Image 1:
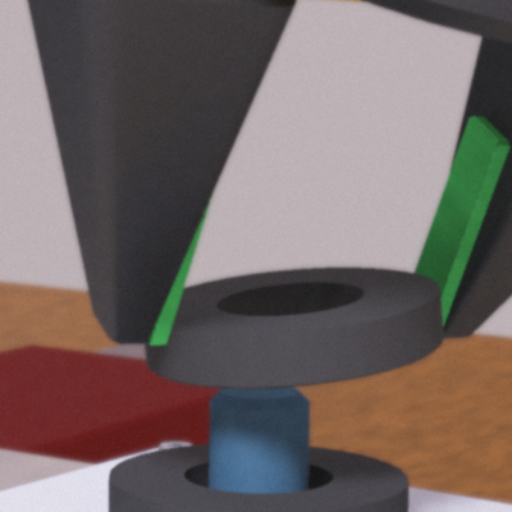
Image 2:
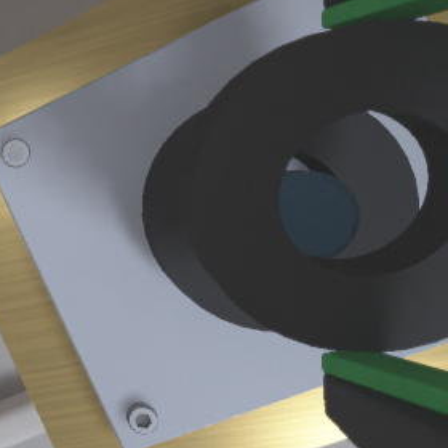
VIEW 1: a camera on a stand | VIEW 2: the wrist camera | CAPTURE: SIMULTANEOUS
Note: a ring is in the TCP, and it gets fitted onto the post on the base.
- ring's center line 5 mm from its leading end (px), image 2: (364, 193)
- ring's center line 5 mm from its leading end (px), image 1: (291, 310)
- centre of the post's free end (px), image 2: (312, 218)
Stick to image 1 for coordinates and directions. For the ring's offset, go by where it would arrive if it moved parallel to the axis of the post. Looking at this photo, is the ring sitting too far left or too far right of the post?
It's sitting too far right.
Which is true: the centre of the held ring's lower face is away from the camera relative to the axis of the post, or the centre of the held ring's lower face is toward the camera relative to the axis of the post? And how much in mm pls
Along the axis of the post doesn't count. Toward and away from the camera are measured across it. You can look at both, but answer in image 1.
away, 1.7 mm
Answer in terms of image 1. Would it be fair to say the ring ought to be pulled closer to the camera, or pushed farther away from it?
pulled
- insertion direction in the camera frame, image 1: [-0.02, 1.00, 0.02]
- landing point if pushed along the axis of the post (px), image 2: (319, 184)
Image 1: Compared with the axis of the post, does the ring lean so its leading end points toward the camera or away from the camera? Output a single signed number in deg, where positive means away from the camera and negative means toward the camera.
4
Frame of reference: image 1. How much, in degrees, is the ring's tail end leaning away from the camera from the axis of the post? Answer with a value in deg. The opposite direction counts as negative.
-4
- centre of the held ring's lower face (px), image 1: (295, 349)
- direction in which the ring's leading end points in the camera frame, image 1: [0.09, 0.99, 0.09]
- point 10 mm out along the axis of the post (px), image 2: (356, 227)
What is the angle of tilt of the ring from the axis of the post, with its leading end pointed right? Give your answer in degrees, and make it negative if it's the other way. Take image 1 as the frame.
6
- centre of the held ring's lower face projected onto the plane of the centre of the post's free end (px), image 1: (294, 389)
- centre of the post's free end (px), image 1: (260, 391)
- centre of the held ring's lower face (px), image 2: (340, 185)
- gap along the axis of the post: 5.0 mm
